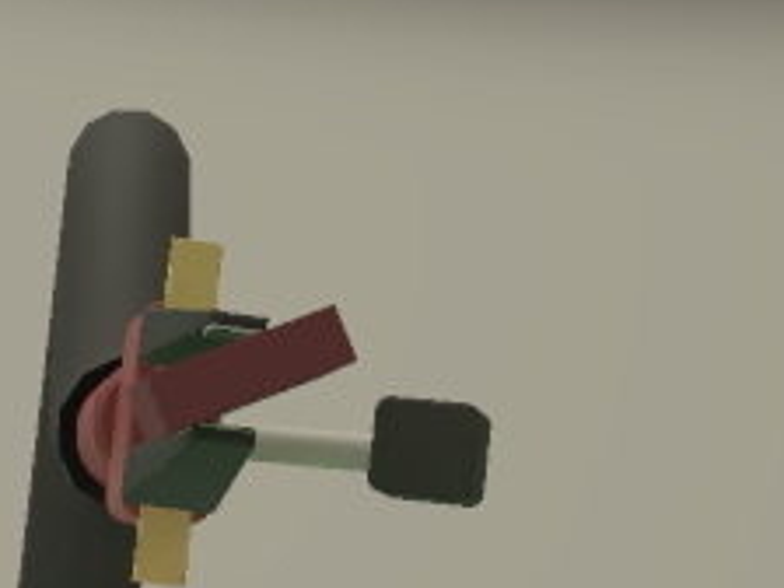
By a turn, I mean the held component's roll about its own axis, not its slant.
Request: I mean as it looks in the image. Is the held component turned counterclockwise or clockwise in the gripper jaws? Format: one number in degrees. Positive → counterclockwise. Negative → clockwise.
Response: 28.5
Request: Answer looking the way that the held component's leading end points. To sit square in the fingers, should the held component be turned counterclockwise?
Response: yes
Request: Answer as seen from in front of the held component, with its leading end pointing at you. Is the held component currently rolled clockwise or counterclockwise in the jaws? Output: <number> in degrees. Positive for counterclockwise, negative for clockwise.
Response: 28.5
